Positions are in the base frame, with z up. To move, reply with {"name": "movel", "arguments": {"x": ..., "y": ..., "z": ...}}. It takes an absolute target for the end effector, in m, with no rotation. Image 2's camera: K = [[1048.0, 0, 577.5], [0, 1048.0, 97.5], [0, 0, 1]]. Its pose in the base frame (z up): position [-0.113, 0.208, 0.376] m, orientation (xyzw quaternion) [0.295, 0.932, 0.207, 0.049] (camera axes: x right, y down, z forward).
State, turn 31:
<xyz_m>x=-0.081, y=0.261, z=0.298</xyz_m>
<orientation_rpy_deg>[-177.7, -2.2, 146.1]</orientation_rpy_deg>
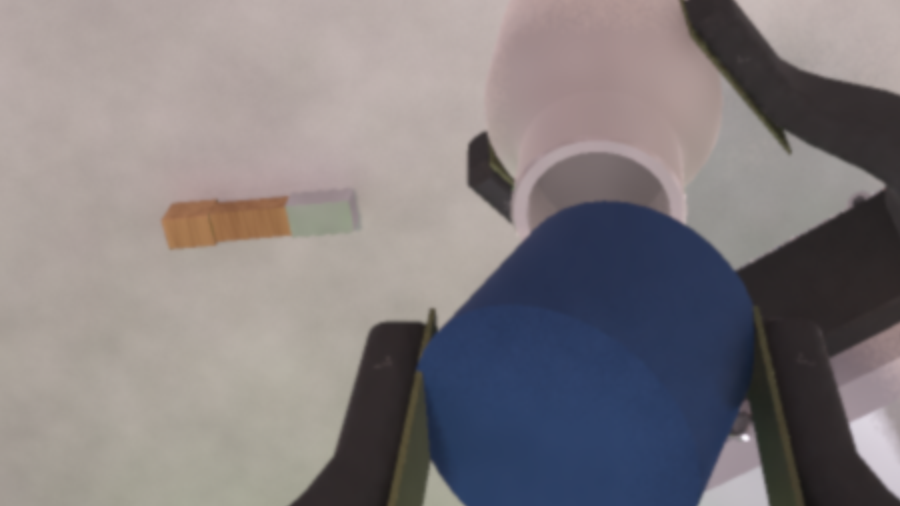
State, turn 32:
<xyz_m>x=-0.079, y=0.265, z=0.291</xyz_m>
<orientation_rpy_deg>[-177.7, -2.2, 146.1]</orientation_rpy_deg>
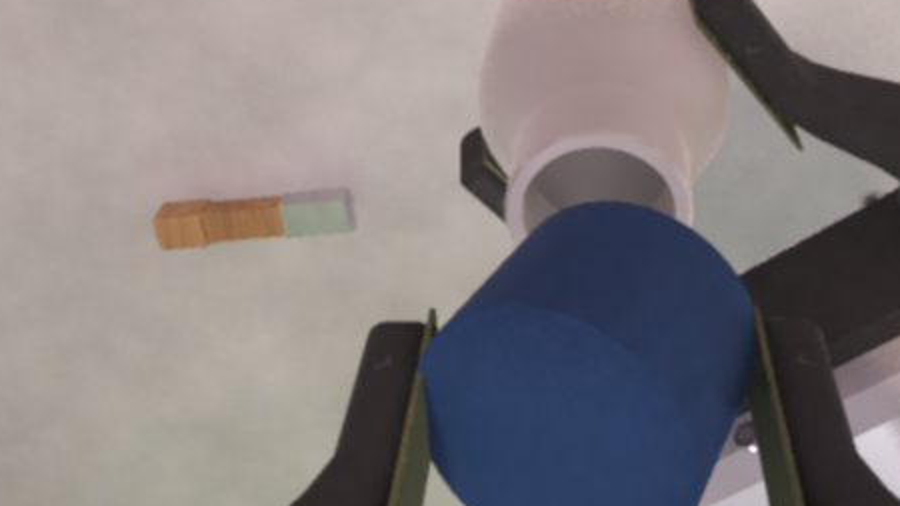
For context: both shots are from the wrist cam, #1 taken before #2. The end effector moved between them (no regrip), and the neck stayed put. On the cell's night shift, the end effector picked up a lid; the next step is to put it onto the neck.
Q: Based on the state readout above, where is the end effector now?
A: x=-0.079, y=0.265, z=0.291

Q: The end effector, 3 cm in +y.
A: {"name": "movel", "arguments": {"x": -0.079, "y": 0.295, "z": 0.291}}

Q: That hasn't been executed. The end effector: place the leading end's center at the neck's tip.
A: {"name": "movel", "arguments": {"x": -0.079, "y": 0.260, "z": 0.278}}
